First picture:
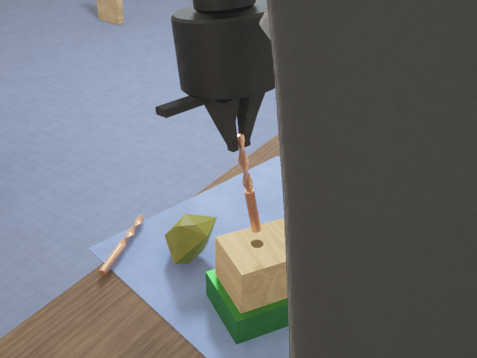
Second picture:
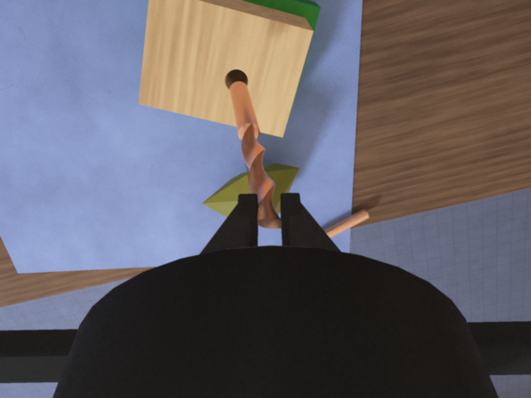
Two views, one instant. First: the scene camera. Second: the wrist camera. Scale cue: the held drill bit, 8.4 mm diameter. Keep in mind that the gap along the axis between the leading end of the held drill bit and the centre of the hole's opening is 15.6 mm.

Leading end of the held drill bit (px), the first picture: (256, 230)
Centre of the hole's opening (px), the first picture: (257, 243)
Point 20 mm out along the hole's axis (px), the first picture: (258, 225)
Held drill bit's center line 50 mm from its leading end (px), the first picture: (247, 182)
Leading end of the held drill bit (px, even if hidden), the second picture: (238, 89)
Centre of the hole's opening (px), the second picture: (236, 80)
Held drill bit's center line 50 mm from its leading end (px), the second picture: (251, 144)
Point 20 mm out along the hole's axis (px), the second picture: (234, 93)
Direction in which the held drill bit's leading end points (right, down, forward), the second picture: [-0.15, -0.60, 0.79]
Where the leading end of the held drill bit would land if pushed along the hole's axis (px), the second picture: (240, 80)
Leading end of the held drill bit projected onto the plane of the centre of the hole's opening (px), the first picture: (255, 244)
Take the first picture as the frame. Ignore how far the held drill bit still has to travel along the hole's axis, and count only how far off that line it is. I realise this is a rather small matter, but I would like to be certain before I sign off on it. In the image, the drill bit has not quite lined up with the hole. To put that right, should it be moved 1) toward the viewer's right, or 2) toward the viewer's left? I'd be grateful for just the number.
1
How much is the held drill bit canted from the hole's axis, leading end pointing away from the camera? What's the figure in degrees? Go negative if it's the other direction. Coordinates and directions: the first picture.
0.8
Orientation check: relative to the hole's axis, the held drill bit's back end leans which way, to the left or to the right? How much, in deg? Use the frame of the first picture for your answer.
Left, 10.6°
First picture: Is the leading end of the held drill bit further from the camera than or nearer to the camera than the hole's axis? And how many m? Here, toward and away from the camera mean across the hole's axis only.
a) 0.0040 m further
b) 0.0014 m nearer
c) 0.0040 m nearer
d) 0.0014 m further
b
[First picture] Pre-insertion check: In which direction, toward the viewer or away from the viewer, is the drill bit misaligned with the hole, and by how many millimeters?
Toward the viewer, 1.4 mm
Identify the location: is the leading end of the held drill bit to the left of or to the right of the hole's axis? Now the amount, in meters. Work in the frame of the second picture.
Right, 0.0016 m
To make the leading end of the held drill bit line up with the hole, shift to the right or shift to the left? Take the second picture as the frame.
Left
